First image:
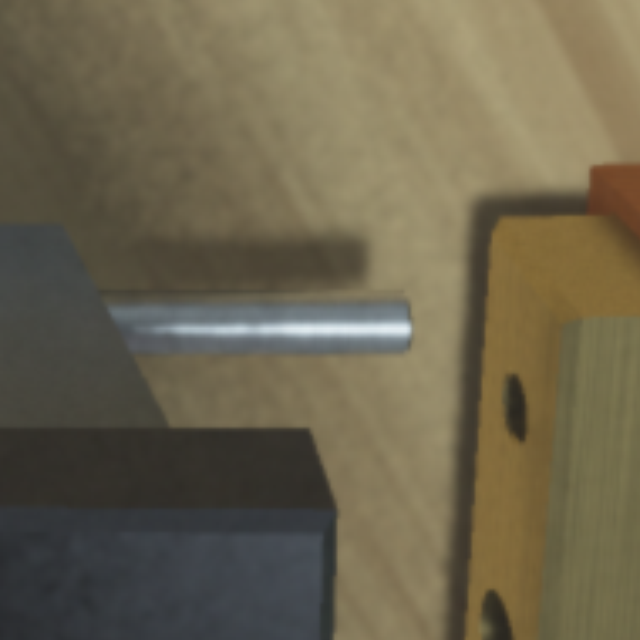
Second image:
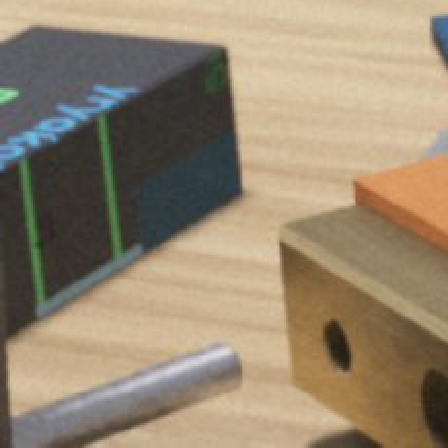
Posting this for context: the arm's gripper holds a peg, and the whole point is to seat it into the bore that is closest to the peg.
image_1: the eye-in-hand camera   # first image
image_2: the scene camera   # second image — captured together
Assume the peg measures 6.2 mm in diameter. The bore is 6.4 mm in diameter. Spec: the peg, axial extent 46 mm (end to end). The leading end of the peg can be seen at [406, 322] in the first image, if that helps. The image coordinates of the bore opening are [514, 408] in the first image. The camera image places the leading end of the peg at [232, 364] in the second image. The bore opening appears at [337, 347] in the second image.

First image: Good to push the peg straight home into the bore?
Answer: No. Swing the peg's rear end 3° toward the camera, pivoting on its leading end. Shift the peg 8.2 mm down in the image and 2.1 mm away from the camera. Then guide it straight in.
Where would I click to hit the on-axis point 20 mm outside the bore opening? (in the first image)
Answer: [301, 413]
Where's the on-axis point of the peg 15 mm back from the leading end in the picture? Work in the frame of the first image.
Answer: [244, 322]
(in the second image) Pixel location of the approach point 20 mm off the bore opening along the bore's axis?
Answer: [183, 393]
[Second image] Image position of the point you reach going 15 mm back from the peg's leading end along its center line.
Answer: [117, 406]
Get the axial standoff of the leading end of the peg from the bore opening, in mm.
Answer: 10.0
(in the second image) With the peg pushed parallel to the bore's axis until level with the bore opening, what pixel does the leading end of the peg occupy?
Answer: [307, 341]
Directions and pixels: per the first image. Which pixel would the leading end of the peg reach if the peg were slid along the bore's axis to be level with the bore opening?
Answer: [513, 319]
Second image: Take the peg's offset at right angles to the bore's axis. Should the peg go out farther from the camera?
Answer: No
